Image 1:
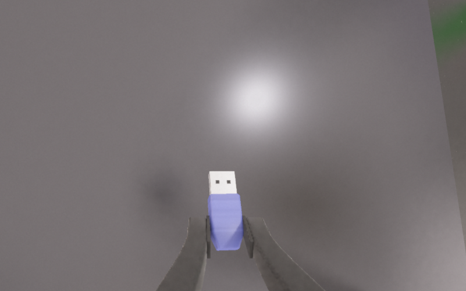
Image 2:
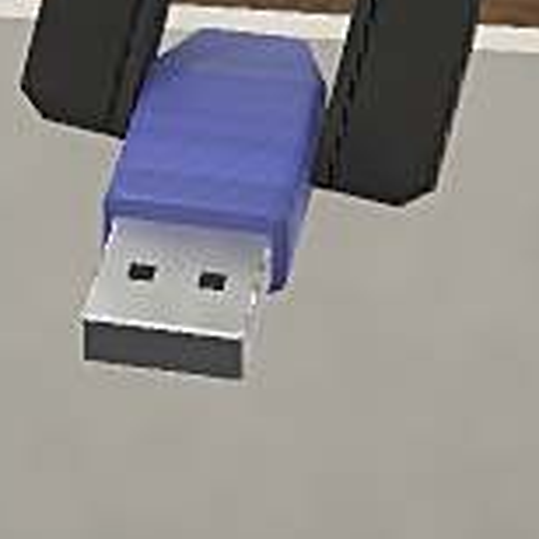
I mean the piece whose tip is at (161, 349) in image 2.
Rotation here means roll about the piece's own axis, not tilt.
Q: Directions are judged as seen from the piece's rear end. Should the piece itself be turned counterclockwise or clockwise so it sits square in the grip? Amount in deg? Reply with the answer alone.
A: counterclockwise, 7°
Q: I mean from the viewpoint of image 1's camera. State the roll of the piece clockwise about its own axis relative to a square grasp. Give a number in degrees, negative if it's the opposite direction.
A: 7
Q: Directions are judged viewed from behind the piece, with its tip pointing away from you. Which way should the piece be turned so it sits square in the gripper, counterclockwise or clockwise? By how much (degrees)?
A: counterclockwise, 7°
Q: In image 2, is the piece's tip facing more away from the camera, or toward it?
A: toward
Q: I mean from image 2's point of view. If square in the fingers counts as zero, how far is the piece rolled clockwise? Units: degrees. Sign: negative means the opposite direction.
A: -7
